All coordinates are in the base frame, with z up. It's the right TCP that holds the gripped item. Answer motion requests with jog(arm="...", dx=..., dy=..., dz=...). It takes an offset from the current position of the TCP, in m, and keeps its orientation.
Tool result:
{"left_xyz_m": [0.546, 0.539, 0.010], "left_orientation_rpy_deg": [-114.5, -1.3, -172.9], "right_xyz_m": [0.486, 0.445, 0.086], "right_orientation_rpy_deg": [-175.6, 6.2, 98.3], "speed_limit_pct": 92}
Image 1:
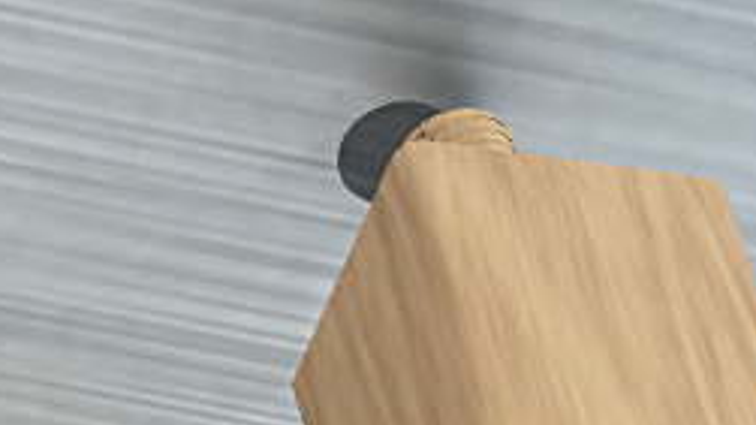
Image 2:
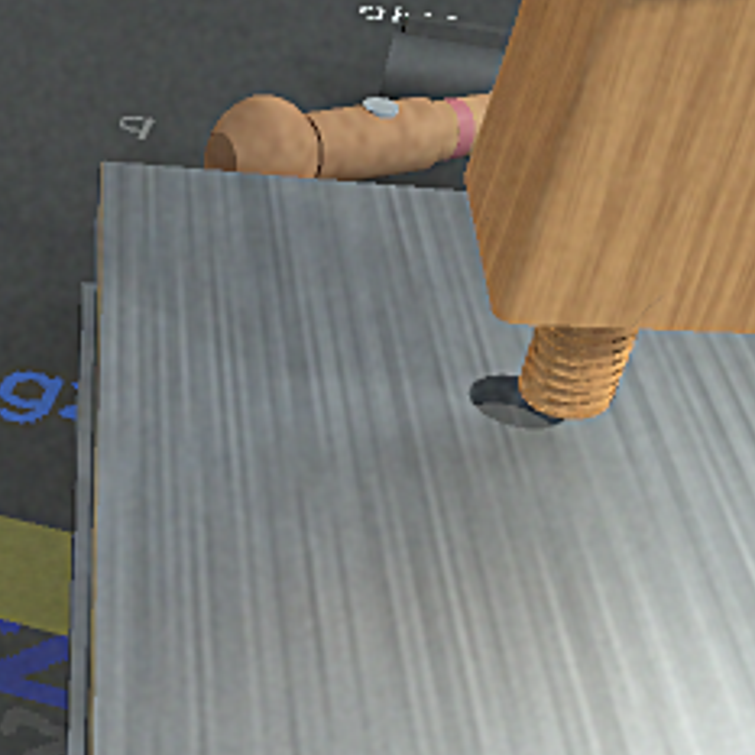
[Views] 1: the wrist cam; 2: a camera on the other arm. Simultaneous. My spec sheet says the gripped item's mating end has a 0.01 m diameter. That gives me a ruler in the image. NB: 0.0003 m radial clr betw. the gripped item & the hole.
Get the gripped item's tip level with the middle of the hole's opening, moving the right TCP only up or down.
jog(arm="right", dx=0.000, dy=0.000, dz=-0.004)
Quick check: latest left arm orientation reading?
[-114.5, -1.3, -172.9]
